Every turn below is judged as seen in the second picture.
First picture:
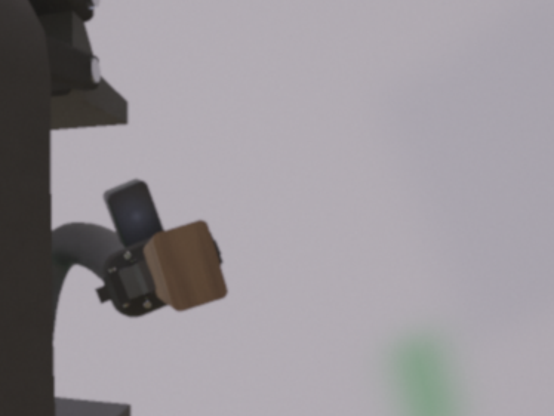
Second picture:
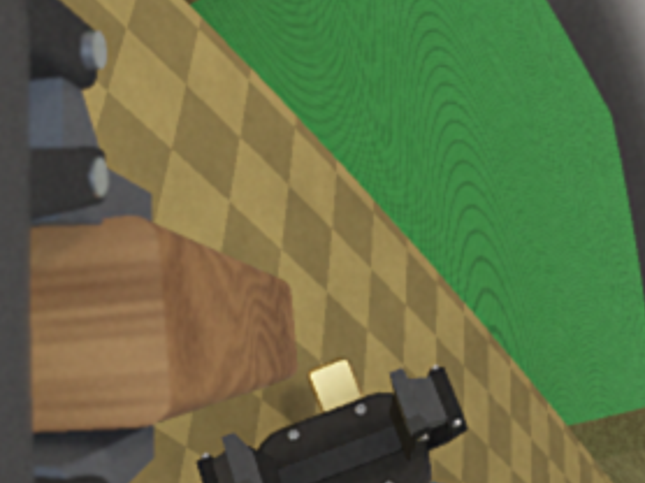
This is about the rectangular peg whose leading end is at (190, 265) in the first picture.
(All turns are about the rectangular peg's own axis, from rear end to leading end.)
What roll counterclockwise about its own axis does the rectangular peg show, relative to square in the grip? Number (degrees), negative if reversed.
5
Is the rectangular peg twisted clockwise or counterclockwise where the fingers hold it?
Counterclockwise
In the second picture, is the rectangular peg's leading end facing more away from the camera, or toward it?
Away
